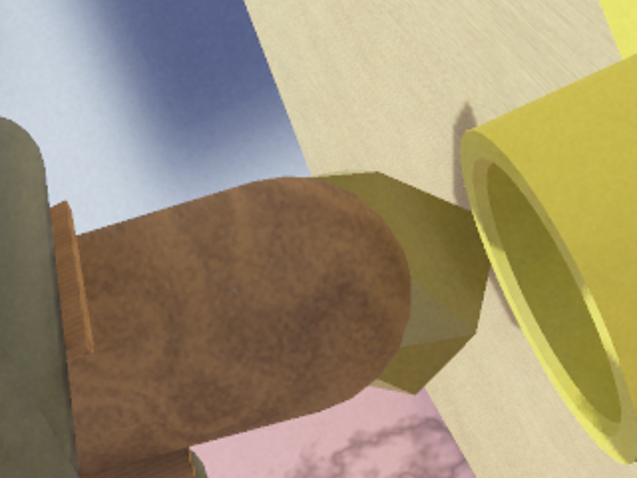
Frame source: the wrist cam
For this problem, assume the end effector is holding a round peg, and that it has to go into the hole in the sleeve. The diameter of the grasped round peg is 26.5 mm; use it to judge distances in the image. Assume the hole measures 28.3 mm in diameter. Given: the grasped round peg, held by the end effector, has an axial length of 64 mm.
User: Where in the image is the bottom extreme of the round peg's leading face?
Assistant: (410,286)
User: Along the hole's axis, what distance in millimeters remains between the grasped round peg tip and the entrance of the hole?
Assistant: 9.7 mm
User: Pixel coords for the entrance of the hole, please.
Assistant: (542,296)
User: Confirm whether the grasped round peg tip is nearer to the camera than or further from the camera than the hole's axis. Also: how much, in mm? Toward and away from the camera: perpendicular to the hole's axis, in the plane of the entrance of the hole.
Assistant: further, 7.9 mm
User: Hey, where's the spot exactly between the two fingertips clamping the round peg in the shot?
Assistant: (46,352)
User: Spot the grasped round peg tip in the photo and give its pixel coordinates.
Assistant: (403,263)
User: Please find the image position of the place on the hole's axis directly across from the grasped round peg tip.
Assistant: (447,335)
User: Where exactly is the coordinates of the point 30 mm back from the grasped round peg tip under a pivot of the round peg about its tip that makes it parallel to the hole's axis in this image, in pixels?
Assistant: (150,373)
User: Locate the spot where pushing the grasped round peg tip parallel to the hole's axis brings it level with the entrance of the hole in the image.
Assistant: (490,224)
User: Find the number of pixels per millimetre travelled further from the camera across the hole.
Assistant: 2.2
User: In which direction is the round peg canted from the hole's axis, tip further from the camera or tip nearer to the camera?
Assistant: further
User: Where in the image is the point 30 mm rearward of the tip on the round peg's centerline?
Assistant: (136,339)
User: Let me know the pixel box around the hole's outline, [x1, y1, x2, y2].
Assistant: [477, 167, 615, 426]
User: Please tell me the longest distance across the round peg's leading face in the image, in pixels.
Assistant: 48 px
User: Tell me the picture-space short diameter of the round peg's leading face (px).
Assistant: 9 px
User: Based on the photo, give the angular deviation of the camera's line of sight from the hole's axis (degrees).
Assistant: 79 degrees
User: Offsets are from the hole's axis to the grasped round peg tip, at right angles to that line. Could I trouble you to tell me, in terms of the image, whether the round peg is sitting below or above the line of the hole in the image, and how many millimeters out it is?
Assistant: Above, 8.8 mm
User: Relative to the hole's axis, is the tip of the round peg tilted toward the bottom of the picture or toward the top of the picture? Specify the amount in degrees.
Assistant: down, 8 degrees
